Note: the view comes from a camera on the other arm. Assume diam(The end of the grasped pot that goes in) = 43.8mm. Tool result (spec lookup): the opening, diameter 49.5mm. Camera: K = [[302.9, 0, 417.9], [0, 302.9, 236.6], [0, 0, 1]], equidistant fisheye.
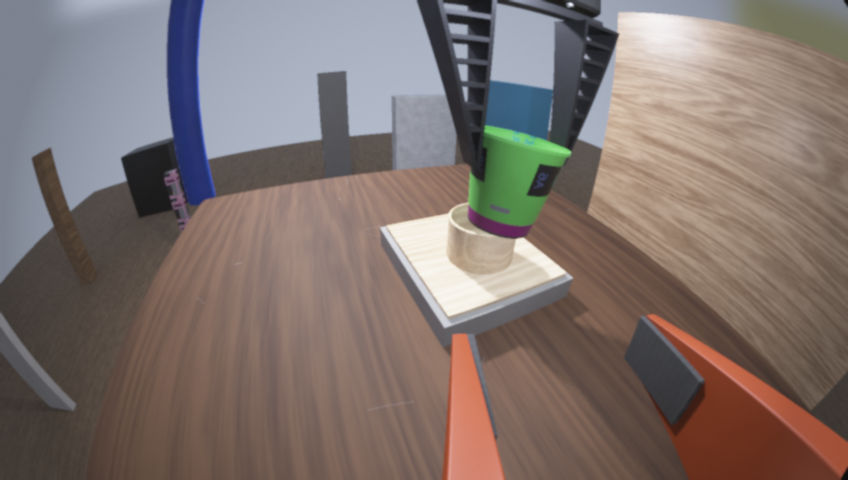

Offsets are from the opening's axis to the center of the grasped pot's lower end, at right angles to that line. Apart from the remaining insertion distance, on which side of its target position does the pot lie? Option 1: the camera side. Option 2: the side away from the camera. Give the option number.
1
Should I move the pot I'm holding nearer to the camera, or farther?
I should move it farther.
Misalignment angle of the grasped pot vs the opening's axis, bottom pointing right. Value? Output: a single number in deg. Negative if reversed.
-7
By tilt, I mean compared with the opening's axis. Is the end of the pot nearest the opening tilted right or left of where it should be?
left
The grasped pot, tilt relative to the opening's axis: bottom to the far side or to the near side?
Near side
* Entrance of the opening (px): (484,217)
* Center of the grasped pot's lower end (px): (498,223)
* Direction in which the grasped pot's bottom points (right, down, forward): [-0.15, 0.87, 0.47]
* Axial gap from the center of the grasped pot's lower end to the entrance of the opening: 3.8 mm
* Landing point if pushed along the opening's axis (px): (497,227)
